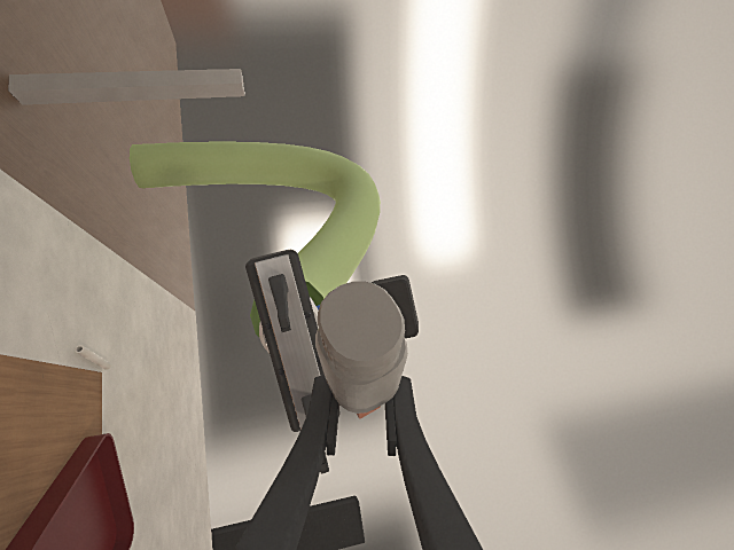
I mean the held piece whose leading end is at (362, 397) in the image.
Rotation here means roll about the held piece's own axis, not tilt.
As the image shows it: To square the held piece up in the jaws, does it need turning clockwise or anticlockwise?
clockwise
